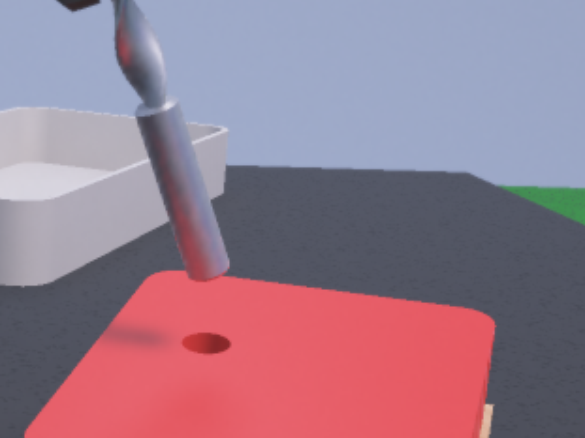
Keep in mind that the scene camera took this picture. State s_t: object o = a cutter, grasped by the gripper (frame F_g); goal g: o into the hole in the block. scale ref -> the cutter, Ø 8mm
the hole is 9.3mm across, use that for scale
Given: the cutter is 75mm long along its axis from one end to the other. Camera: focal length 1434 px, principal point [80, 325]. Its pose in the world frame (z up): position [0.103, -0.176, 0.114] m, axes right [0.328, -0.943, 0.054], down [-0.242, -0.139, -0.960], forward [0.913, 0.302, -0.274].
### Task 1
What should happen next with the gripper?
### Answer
Swing the cutter's rear end 18.3 deg right, pivoting on its leading end. Move the cutter 3 mm to the far side. Then slide it straight in.
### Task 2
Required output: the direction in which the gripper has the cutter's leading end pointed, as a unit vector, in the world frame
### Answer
[0.26, -0.30, -0.92]
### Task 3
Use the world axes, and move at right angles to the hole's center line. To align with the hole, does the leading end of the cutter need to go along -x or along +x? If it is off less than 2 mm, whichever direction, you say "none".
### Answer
+x
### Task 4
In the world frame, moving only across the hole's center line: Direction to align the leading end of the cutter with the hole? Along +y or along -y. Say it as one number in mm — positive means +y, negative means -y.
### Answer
1
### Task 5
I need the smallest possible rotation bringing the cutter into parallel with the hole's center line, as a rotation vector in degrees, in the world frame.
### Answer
[17, 6, 3]
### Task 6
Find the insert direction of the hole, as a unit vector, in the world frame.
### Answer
[0.17, 0.00, -0.99]
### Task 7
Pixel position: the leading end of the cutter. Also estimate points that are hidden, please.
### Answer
[209, 273]
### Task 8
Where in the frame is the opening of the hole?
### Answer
[206, 343]
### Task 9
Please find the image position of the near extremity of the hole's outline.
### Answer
[205, 354]
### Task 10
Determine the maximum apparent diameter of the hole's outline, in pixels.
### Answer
49
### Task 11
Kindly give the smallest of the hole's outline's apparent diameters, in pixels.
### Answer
21
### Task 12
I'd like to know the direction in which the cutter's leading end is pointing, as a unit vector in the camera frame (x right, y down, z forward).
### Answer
[0.32, 0.86, 0.40]
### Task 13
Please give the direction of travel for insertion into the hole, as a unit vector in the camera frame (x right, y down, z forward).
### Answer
[0.00, 0.91, 0.42]
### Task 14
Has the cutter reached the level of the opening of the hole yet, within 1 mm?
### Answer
No
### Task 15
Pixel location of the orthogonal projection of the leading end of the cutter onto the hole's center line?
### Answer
[209, 266]
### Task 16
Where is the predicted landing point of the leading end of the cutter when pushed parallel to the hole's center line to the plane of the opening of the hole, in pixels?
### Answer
[206, 351]
